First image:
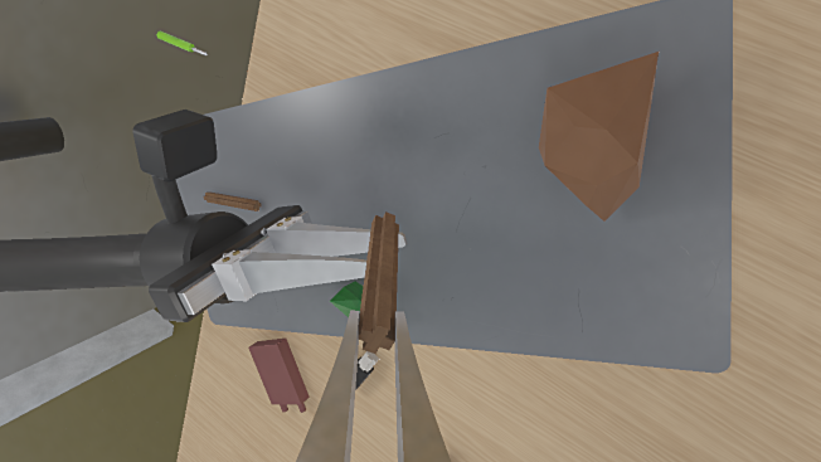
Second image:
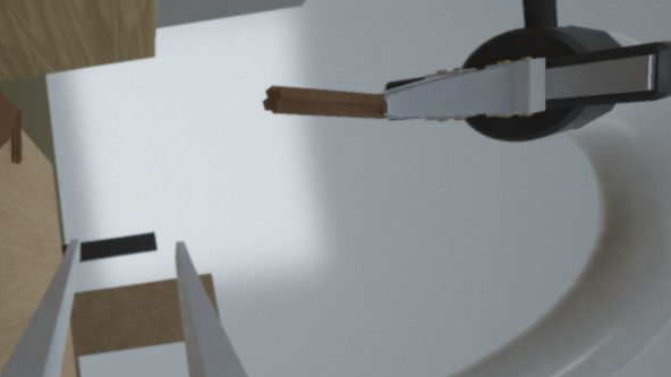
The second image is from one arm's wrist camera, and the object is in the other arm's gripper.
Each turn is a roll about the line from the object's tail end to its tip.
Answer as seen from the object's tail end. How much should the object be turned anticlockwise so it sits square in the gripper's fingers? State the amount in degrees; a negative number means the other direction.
+23
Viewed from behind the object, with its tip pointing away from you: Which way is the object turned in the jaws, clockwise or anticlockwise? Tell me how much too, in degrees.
23° clockwise
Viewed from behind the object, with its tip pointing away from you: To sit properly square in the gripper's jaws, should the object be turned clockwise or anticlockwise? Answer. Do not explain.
Anticlockwise
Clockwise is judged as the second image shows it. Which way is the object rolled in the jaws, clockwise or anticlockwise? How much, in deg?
23° anticlockwise
